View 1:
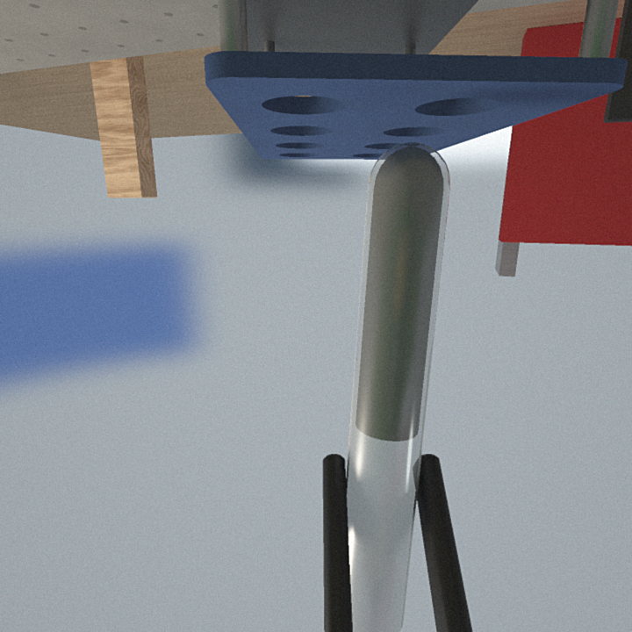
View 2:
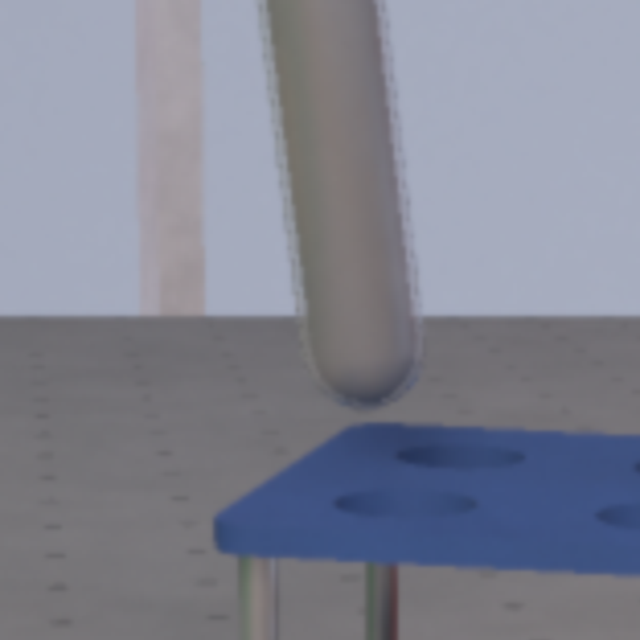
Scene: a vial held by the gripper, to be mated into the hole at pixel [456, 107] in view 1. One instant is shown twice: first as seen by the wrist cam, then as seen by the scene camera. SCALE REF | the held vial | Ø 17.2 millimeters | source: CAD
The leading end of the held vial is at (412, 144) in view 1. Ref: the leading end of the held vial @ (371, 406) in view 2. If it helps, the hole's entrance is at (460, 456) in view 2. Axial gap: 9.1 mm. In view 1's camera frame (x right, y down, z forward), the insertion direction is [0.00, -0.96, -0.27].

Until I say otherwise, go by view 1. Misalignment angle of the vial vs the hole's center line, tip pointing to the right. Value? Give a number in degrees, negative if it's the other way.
1
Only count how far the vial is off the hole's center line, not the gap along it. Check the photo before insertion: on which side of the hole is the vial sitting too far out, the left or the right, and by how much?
The left, 8.9 mm
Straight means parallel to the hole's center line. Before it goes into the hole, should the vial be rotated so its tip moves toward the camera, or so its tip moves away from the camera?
It should be rotated so its tip moves toward the camera.
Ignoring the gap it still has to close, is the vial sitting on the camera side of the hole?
Yes
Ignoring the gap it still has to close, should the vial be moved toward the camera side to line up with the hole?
No
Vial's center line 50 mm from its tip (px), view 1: (391, 372)
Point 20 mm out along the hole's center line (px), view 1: (449, 198)
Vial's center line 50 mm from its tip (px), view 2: (327, 51)
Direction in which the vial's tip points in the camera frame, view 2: [0.06, 0.96, 0.26]
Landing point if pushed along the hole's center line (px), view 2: (371, 468)
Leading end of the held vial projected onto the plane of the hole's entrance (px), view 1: (415, 96)
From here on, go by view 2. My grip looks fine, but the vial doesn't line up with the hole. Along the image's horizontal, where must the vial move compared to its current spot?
To the right of it.
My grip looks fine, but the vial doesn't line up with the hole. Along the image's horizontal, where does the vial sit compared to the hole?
To the left of it.
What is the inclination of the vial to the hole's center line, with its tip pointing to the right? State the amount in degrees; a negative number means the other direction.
7
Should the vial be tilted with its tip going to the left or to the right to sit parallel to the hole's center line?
Left
